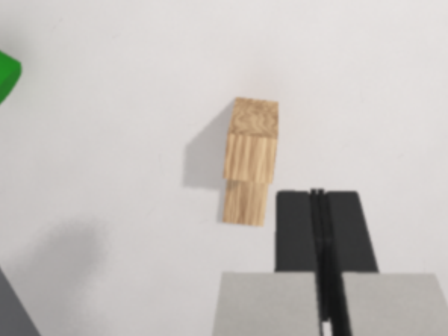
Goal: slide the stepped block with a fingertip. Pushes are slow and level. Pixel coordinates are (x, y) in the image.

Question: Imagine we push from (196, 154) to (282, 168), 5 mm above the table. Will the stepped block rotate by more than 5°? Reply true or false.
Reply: true
